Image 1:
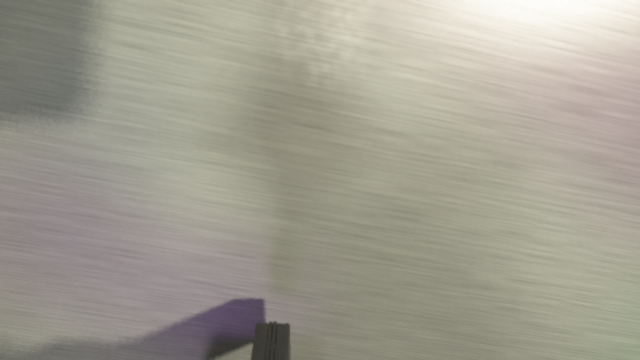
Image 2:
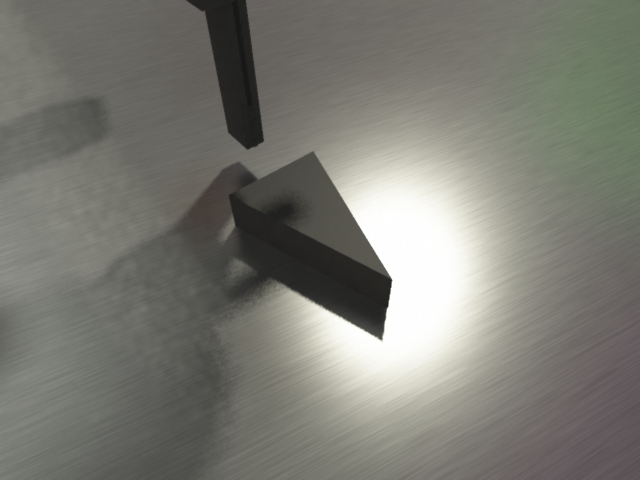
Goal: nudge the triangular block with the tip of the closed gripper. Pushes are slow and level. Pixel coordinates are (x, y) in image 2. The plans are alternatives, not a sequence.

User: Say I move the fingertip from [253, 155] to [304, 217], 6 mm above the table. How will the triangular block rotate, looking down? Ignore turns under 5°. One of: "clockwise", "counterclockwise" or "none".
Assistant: none

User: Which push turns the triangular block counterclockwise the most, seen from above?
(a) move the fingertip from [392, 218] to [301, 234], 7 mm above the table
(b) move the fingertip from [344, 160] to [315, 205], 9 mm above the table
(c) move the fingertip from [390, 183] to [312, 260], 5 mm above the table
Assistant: (b)

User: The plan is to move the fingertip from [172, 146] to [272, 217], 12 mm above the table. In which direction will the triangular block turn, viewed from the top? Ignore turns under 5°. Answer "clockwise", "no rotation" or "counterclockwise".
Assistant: counterclockwise

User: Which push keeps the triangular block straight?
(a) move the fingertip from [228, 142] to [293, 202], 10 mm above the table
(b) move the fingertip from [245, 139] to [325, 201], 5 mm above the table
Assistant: (a)

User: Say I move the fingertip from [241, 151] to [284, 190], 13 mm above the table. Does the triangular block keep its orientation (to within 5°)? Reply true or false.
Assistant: true

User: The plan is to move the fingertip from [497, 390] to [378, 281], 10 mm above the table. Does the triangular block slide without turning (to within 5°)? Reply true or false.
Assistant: true

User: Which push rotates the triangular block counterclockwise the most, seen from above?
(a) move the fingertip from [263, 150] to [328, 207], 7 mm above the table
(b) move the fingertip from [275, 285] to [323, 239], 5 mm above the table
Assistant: (b)
